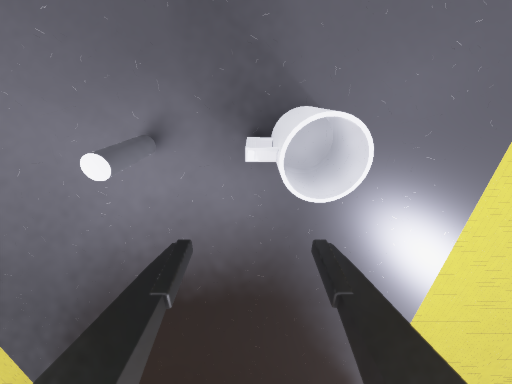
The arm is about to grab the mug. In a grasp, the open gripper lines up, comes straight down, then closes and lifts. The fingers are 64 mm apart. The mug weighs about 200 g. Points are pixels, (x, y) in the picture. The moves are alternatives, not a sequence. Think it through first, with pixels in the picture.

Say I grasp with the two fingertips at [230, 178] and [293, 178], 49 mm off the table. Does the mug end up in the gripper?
Way in: a finger hits the mug at [301, 197].
Answer: No.

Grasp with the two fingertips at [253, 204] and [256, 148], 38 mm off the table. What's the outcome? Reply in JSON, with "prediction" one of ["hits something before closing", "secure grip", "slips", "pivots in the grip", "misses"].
Way in: a finger hits the mug at [261, 156].
Answer: {"prediction": "hits something before closing"}
